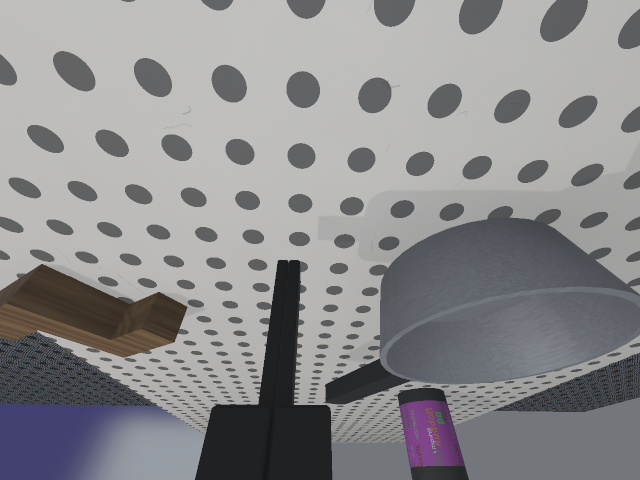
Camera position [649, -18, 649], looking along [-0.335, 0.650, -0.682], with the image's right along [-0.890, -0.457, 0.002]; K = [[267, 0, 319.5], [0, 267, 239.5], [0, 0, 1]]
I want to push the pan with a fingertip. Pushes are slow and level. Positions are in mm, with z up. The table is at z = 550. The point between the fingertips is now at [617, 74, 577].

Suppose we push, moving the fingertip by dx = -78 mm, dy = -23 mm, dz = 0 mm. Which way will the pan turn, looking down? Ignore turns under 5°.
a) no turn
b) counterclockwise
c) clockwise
c

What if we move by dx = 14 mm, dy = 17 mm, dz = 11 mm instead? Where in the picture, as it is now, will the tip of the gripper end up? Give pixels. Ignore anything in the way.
[243, 301]

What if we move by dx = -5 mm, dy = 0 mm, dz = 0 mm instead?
[299, 272]

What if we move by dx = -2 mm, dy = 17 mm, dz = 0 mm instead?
[280, 289]

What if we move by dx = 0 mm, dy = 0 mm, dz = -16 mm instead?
[292, 244]

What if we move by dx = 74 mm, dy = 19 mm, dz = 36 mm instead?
[39, 330]
